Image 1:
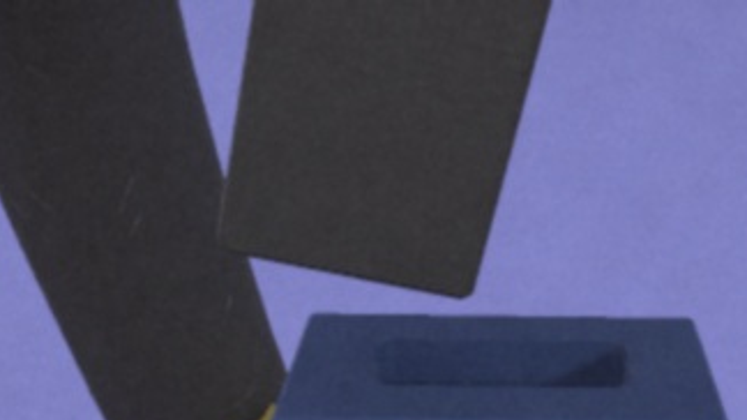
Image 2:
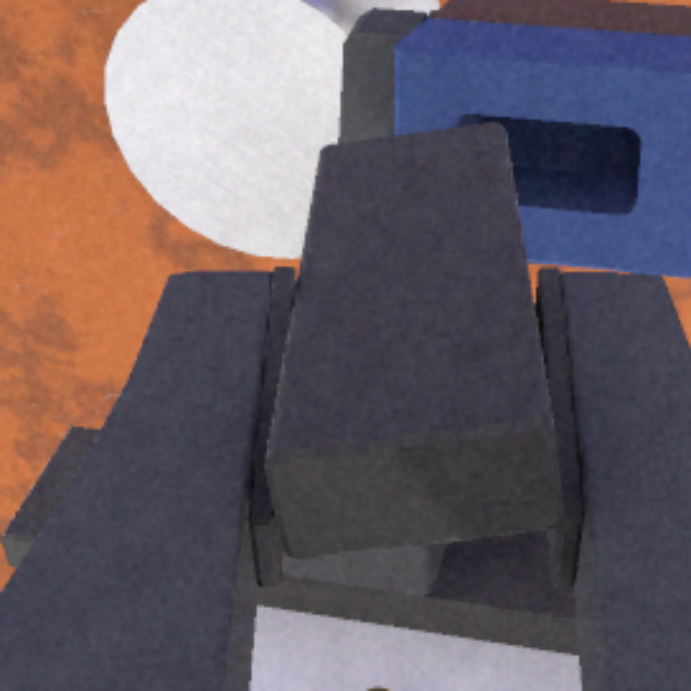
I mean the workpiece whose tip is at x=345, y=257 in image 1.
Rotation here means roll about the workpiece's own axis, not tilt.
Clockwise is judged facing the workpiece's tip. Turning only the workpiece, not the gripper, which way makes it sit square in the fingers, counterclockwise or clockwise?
Counterclockwise

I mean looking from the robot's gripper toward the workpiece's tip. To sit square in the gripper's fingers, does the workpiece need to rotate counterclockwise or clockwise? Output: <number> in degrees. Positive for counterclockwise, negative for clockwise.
-8.3
